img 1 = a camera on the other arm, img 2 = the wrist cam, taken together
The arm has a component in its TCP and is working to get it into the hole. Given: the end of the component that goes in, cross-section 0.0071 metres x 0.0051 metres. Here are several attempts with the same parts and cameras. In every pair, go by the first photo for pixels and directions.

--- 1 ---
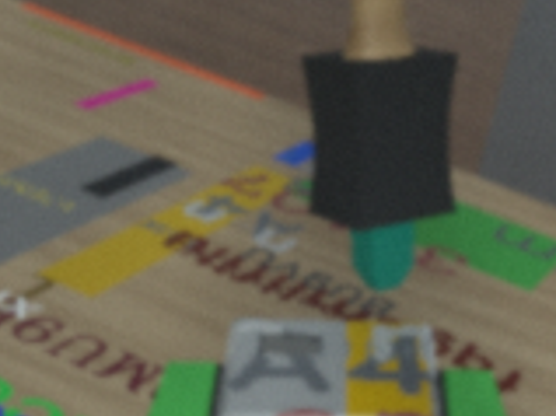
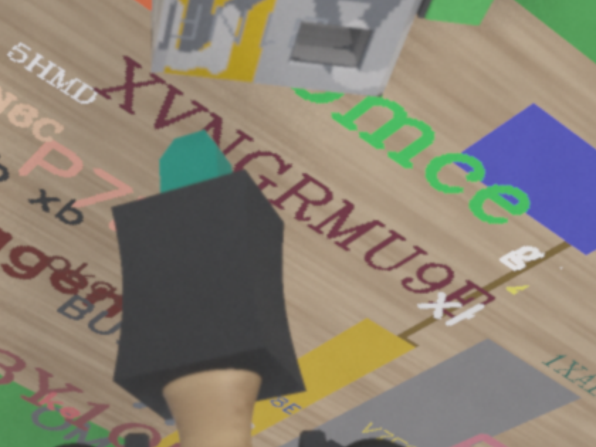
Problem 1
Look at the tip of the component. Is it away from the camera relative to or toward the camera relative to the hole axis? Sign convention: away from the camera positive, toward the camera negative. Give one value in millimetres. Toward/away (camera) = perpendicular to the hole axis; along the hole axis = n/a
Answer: 16

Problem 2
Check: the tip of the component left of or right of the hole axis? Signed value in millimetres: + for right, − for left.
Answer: 12

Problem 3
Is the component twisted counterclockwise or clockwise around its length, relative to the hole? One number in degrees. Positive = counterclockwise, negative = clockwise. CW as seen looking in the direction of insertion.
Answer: 33.5

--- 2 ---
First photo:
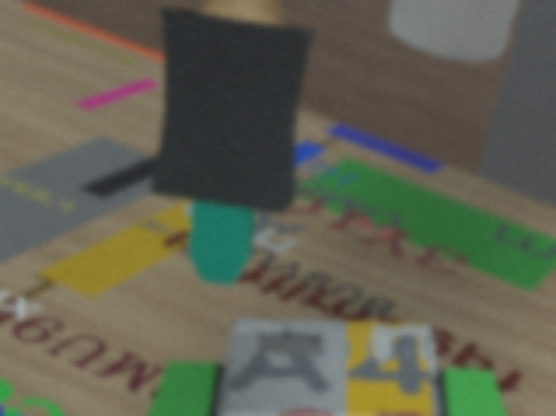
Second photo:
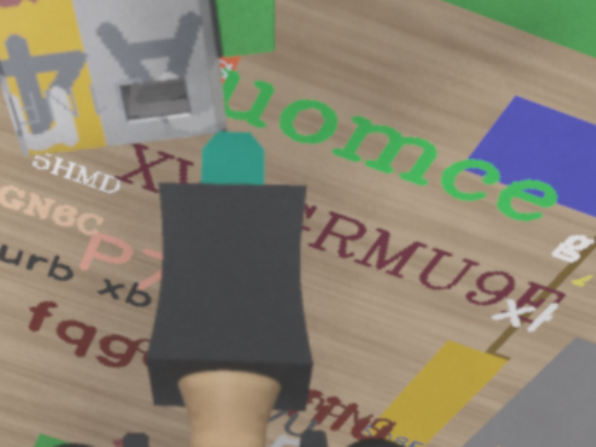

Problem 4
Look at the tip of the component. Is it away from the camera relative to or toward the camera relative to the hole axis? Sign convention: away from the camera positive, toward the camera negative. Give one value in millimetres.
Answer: 2

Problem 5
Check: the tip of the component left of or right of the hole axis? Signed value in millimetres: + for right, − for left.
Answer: -9

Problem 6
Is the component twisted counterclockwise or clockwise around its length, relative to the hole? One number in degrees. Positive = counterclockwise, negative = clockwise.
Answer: -5.5

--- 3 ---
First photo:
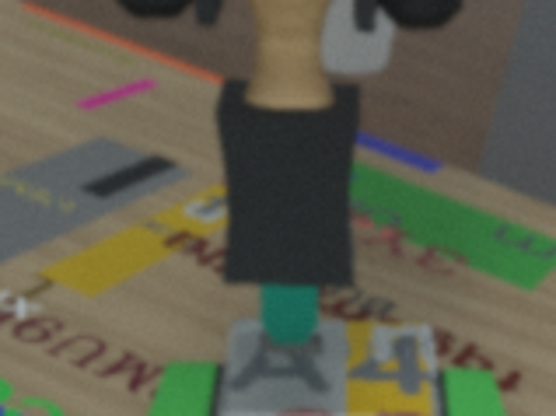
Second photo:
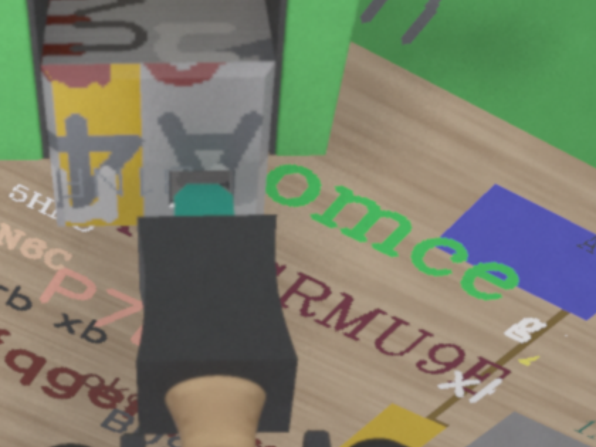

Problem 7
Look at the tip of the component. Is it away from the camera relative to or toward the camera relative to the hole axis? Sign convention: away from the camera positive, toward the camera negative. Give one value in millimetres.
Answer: 0

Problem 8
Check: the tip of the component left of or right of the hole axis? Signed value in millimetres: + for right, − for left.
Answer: 0

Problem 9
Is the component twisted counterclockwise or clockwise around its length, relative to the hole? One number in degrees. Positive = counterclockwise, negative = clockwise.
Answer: 0.0

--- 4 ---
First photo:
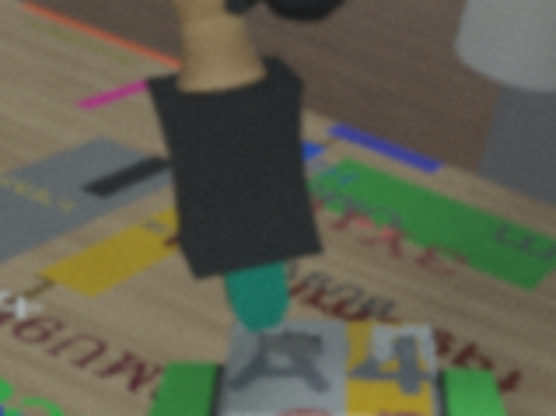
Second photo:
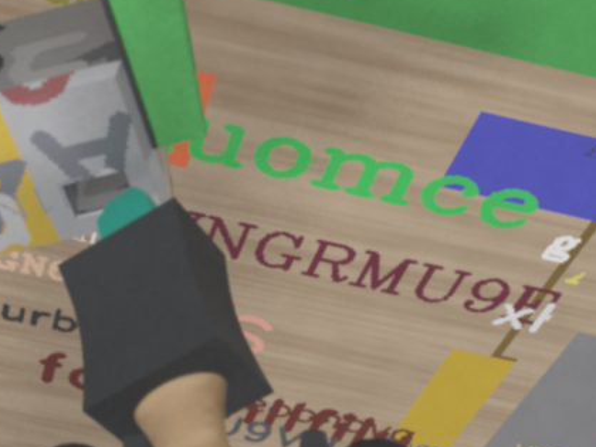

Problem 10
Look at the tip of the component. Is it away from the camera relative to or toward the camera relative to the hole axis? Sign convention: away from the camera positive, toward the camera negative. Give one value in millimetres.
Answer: 0

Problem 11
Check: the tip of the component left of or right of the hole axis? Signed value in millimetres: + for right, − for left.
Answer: -4

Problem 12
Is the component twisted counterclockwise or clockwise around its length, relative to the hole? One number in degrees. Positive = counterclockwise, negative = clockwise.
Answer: 16.2

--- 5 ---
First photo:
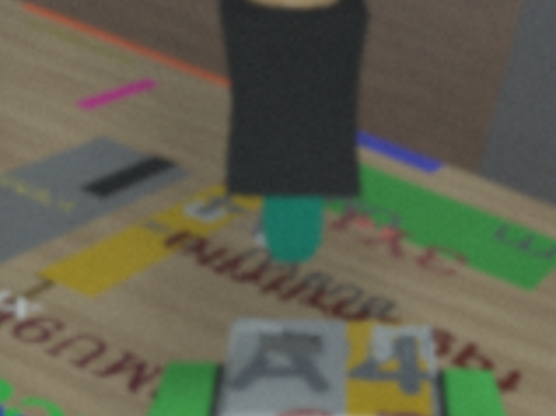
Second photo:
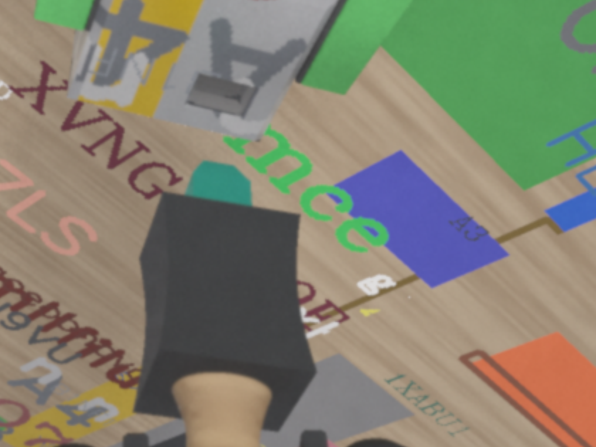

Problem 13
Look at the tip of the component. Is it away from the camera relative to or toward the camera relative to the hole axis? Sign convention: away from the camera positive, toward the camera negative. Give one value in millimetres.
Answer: 2

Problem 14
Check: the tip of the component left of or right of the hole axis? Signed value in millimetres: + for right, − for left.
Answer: 0

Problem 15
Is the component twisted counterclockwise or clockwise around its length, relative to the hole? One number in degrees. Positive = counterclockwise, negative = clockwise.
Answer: 4.3
